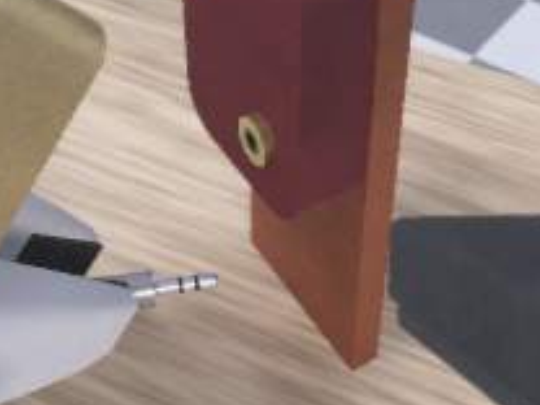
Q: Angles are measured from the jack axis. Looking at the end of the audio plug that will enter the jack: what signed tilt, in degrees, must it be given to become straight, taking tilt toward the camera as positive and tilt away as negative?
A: -13.8°
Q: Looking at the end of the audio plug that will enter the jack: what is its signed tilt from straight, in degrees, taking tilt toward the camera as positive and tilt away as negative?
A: 13.8°
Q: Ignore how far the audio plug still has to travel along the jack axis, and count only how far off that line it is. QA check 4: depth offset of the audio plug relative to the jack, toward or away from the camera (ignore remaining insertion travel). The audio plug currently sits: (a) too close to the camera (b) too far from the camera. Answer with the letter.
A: b
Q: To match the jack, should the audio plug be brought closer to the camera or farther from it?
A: Closer
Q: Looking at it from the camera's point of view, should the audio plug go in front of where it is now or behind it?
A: front
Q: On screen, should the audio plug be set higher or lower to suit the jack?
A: higher
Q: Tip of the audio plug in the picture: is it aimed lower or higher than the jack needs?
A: lower
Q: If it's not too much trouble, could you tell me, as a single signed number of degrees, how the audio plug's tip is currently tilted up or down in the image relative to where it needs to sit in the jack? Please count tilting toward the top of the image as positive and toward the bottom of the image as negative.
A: -16.4°
